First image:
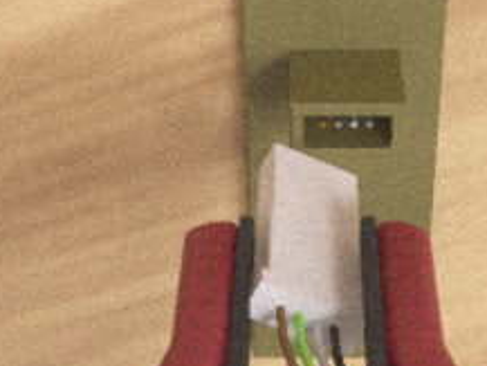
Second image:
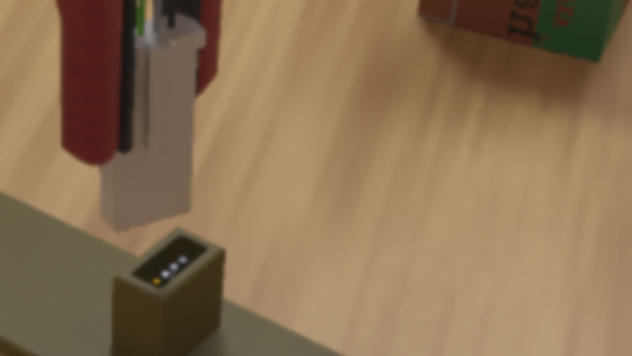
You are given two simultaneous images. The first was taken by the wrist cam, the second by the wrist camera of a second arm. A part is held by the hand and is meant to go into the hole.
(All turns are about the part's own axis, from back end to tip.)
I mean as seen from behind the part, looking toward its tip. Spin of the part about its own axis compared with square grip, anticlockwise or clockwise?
clockwise

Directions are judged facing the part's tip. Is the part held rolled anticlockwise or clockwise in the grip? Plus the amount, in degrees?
26 deg anticlockwise

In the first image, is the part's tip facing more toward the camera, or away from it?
away
